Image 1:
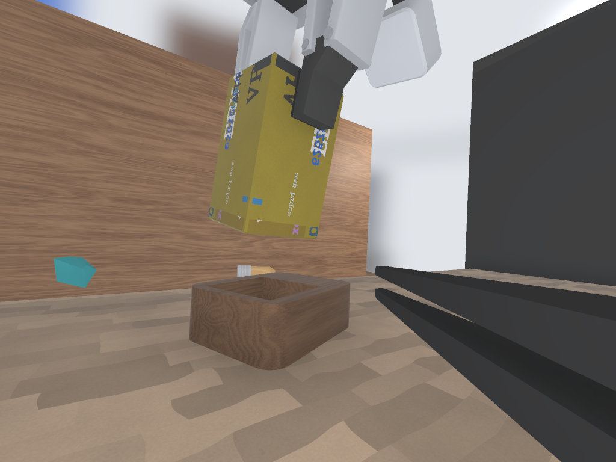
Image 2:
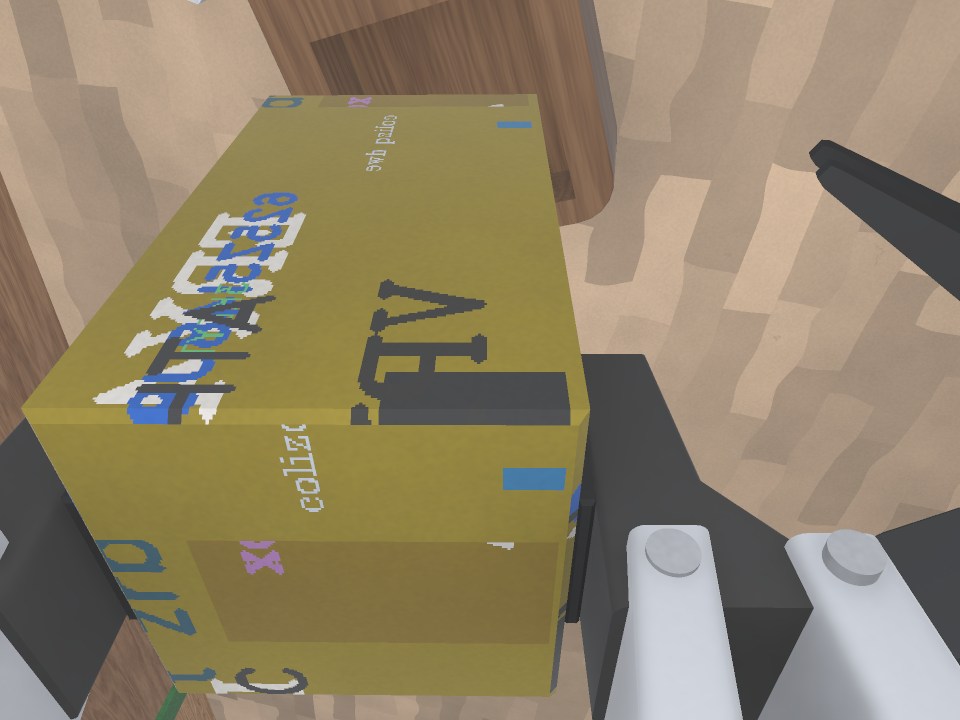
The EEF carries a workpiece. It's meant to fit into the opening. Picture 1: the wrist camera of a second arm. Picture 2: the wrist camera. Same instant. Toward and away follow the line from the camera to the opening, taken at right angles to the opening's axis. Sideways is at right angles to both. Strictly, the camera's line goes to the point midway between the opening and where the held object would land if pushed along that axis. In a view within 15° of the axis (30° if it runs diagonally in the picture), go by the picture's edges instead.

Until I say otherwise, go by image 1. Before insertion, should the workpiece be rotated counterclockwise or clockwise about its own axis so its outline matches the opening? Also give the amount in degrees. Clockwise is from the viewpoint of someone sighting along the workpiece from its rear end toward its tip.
Counterclockwise, 17 degrees

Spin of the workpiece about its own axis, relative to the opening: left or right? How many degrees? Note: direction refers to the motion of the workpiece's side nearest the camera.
Left, 17 degrees

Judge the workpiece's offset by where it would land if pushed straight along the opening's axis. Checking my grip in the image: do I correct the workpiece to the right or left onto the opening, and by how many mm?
Right, 4 mm

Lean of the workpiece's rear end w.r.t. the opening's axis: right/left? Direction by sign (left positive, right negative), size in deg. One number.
-7

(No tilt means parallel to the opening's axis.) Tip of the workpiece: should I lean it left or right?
Right.

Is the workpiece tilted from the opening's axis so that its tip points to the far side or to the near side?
Far side

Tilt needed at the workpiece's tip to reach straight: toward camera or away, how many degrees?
Toward, 7°

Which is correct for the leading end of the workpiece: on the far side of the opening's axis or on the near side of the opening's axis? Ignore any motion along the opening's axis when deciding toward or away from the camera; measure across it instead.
Near side

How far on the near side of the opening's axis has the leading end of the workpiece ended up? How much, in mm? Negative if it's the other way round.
3
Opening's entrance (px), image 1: [265, 286]
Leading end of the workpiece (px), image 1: [261, 229]
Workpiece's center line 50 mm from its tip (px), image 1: [275, 146]
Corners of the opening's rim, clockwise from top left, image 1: [204, 285], [262, 276], [321, 286], [270, 300]
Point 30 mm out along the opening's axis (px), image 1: [268, 237]
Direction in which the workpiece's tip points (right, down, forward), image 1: [-0.18, 0.98, 0.09]
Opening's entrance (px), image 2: [447, 123]
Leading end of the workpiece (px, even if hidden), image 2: [412, 214]
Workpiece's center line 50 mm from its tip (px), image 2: [381, 370]
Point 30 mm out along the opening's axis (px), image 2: [416, 180]
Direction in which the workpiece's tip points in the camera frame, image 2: [0.01, -0.61, 0.79]
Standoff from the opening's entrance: 35 mm
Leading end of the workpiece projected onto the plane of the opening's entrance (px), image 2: [448, 144]
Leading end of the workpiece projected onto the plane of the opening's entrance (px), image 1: [258, 286]

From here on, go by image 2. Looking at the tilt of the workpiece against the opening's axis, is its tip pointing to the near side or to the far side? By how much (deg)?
Far side, 7 degrees
